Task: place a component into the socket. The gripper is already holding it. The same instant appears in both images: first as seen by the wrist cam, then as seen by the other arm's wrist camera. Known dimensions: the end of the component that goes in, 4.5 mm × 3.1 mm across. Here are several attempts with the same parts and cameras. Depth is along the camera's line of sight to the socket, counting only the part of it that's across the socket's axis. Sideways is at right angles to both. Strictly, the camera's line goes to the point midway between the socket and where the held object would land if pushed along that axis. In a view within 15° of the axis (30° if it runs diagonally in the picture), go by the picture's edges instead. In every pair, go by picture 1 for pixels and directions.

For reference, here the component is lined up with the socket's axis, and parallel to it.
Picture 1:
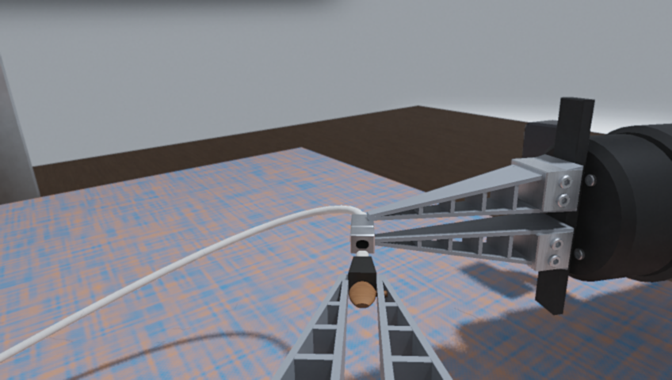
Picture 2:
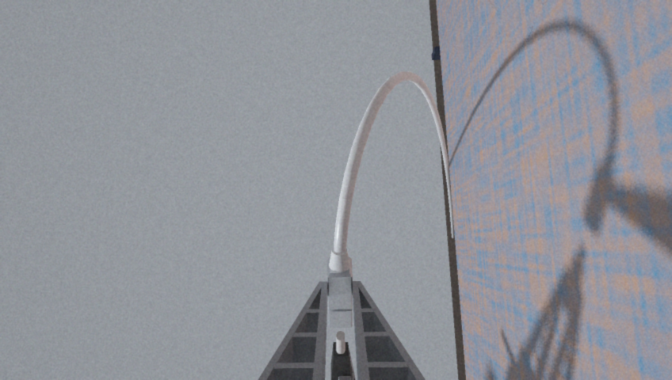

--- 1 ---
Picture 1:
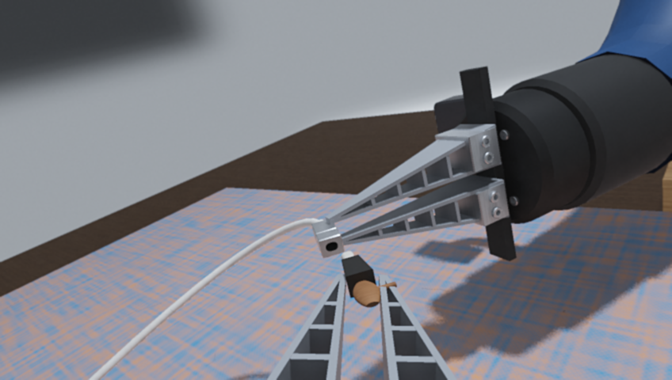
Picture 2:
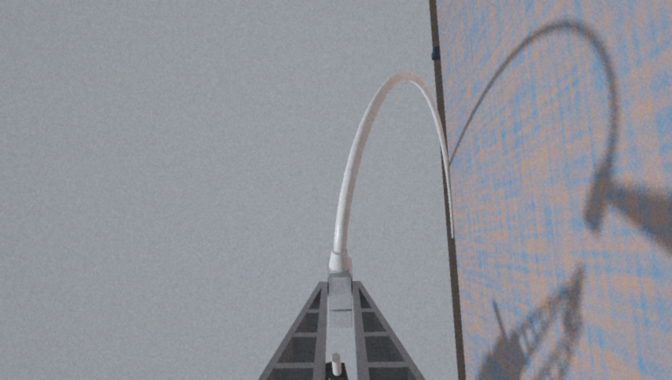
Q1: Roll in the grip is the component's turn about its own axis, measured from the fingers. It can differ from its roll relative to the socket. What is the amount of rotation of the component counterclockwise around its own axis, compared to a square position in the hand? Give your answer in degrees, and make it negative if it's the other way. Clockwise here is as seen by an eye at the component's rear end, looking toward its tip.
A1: 11
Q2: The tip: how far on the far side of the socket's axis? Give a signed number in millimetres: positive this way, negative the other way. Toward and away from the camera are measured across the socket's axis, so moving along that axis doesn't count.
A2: -1.1
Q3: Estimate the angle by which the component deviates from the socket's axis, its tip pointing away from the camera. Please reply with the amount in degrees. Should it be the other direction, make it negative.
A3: -3
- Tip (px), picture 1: (347, 255)
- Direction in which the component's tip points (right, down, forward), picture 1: [-0.19, -0.27, 0.94]
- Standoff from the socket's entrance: 16.9 mm

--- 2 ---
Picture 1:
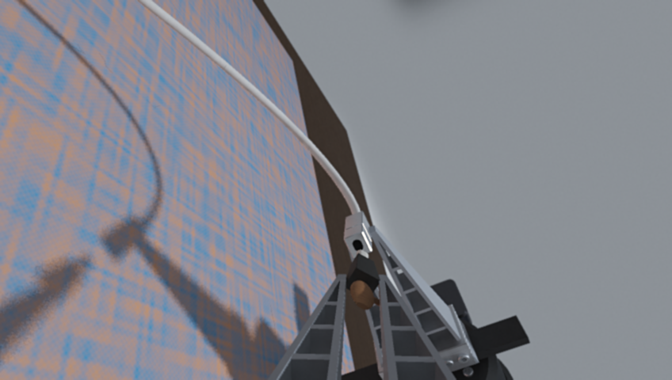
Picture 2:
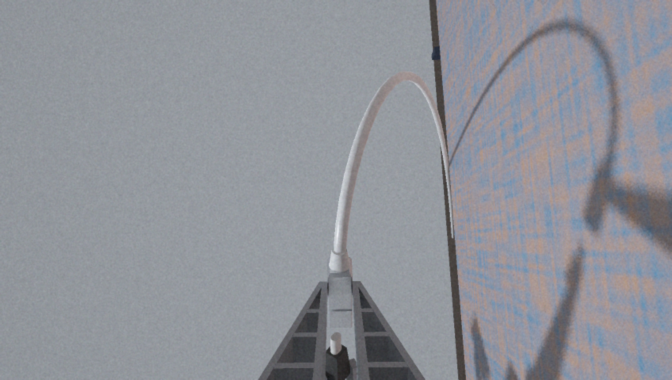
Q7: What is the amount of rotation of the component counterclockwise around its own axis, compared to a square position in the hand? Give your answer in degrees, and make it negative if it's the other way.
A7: -30
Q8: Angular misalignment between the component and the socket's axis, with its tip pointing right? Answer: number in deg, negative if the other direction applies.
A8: 0
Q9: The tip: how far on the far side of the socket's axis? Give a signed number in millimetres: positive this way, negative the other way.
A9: -0.7
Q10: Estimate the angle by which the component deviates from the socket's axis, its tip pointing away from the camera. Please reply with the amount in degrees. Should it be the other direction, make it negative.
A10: 0
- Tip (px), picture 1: (362, 254)
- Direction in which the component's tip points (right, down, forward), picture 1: [0.05, -0.29, 0.95]
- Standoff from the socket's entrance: 9.5 mm

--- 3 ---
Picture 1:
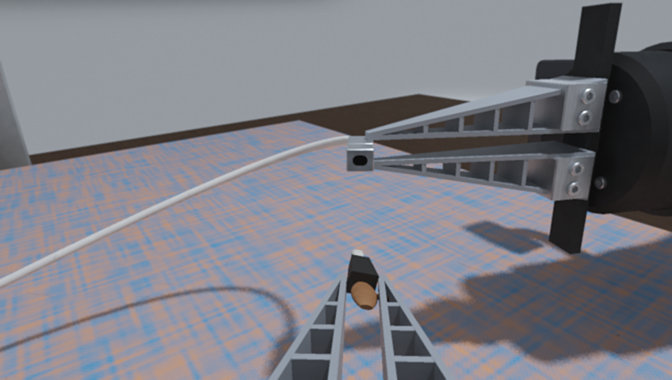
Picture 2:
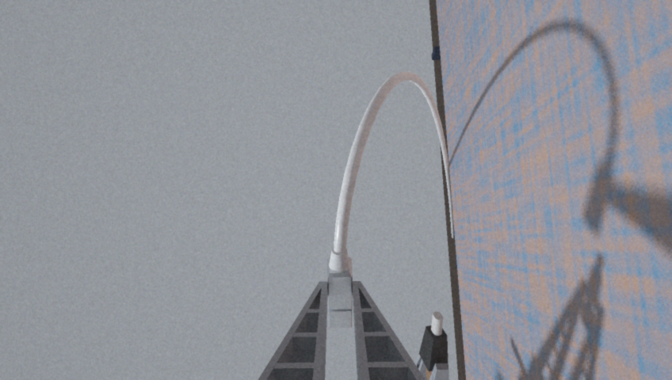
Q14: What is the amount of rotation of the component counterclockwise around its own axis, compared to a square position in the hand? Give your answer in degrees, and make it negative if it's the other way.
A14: -13
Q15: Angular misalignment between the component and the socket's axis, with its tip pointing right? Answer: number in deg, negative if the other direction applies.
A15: -5
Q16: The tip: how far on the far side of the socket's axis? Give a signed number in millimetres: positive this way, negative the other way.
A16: 34.4
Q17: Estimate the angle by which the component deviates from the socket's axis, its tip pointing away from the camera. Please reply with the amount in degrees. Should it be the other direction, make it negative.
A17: 0
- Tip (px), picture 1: (357, 253)
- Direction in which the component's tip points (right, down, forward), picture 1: [-0.03, -0.31, 0.95]
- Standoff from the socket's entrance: 0.5 mm

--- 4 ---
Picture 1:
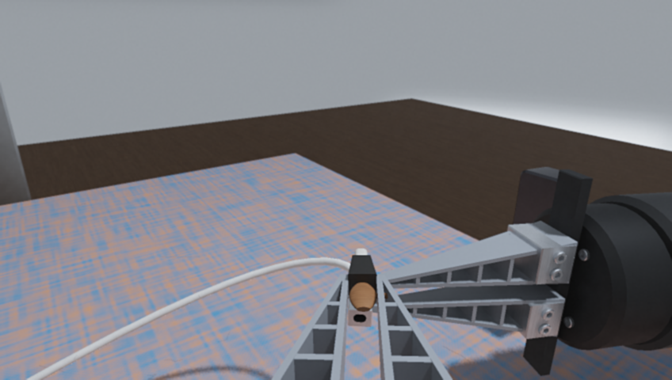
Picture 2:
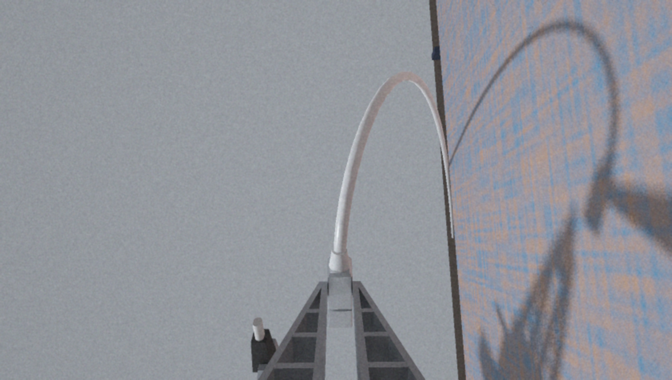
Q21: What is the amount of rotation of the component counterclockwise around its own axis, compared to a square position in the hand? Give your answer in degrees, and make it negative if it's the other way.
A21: 0
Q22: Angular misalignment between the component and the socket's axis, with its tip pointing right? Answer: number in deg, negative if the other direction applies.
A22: -1
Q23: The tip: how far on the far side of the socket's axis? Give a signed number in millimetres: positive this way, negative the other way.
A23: -29.5
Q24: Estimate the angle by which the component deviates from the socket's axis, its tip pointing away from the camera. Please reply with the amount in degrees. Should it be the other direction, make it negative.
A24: -2
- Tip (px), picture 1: (360, 252)
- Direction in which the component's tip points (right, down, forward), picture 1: [0.03, -0.34, 0.94]
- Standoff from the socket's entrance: 2.5 mm
